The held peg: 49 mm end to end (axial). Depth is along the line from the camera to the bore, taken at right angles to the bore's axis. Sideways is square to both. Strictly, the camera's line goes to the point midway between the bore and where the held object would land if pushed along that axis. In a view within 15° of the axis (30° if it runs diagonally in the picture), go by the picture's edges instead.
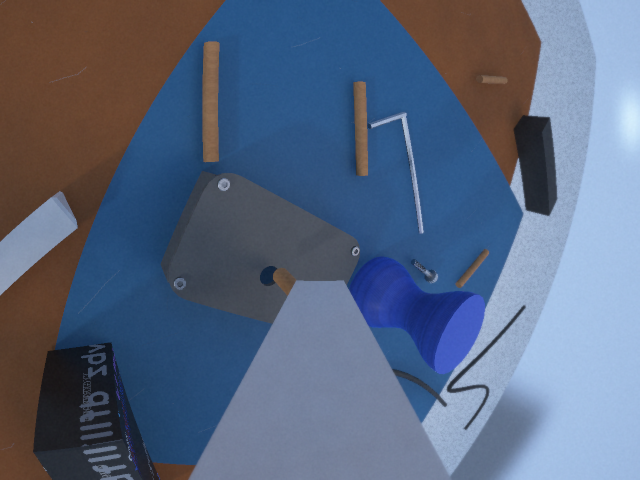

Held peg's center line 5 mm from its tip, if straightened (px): [286, 279]
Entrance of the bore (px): [269, 276]
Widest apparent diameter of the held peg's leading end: 17 px
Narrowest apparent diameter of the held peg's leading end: 13 px
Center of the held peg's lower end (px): [280, 275]
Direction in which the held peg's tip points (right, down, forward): [-0.52, -0.37, 0.77]
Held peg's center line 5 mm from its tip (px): [286, 281]
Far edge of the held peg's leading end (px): [285, 279]
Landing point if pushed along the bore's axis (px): [271, 268]
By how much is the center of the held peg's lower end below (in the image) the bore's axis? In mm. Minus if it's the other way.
-2.8
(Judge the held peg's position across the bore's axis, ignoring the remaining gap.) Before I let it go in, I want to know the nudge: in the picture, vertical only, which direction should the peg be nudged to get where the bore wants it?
Down
